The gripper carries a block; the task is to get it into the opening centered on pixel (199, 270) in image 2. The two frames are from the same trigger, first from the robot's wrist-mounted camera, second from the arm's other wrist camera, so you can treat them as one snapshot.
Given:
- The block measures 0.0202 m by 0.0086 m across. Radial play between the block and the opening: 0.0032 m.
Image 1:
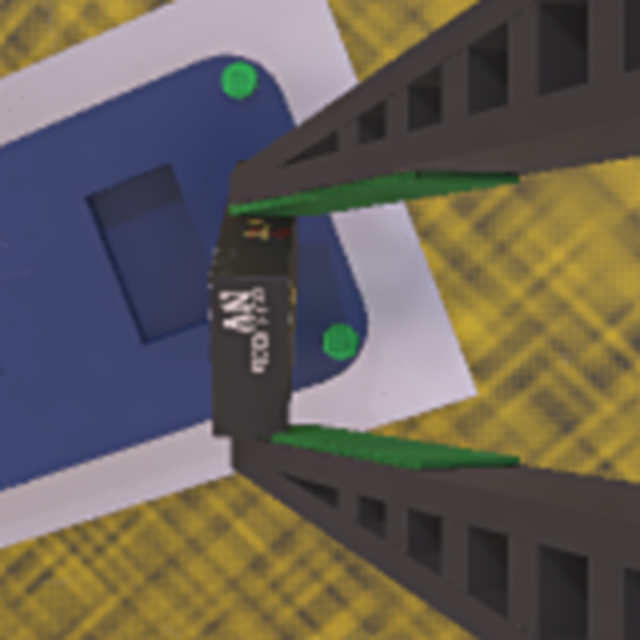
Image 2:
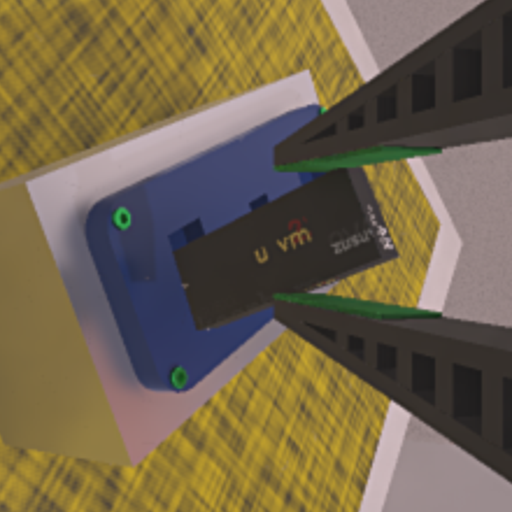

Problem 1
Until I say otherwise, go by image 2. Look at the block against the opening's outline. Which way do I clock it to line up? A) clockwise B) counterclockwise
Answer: B
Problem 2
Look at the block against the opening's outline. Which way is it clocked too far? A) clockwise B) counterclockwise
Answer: A
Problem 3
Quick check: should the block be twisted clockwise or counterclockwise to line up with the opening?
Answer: counterclockwise
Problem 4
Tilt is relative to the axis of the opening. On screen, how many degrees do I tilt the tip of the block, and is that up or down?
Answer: 15.2°, up
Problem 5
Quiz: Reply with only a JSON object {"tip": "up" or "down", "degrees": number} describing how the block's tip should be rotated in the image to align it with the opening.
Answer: {"tip": "up", "degrees": 15.2}
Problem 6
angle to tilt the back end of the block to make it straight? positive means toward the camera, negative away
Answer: +2.6°
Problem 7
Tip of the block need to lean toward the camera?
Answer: No
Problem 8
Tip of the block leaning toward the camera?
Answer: Yes
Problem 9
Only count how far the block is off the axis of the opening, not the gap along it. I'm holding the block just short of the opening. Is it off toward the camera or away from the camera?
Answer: It's off toward the camera.
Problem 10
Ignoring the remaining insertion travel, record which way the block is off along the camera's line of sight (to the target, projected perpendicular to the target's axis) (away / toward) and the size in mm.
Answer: Toward, 17.8 mm
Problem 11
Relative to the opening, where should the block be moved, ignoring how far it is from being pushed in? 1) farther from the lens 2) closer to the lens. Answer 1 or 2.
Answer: 1
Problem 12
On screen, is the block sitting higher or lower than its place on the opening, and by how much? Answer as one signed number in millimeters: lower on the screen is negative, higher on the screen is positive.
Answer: -4.9 mm
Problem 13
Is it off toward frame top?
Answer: No
